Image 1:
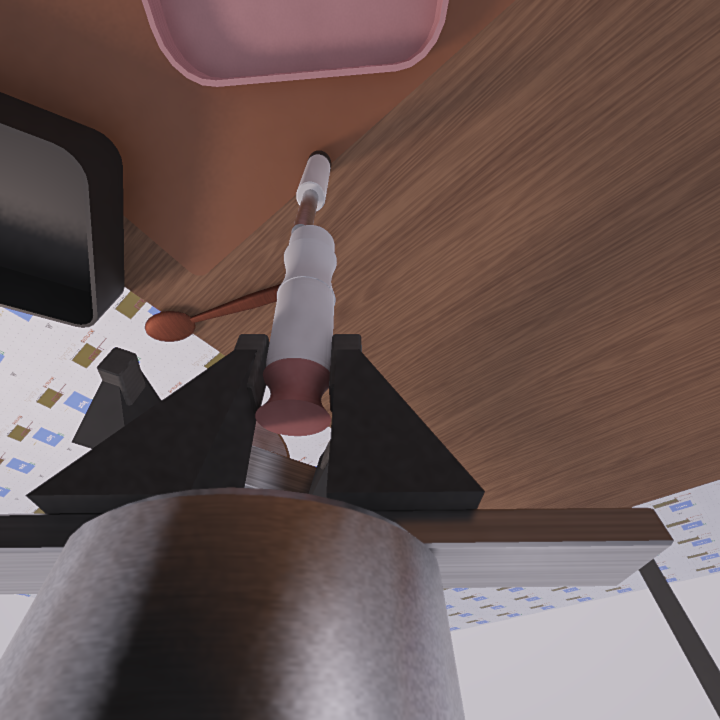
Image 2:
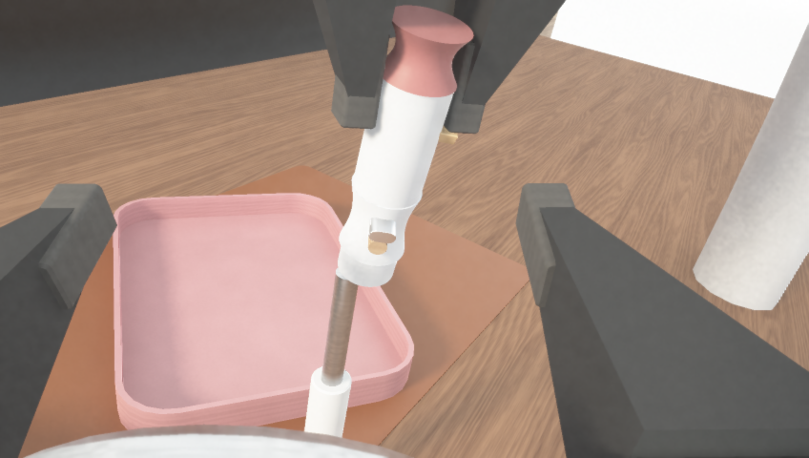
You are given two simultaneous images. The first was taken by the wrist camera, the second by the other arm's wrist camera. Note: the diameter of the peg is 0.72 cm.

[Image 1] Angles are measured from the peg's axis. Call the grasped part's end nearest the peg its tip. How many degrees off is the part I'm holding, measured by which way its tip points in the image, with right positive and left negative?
-3°
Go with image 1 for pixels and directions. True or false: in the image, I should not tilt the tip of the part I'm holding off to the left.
True
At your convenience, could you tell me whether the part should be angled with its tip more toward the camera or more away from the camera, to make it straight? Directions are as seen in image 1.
Away
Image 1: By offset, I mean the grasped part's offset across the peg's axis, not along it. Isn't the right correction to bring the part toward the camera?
Yes
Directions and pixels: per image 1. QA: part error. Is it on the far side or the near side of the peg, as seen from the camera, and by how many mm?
Far side, 1.3 mm
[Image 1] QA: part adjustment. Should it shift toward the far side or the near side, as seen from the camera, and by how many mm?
Near side, 1.3 mm
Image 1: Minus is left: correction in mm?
-4.7 mm
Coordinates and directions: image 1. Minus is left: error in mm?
4.7 mm
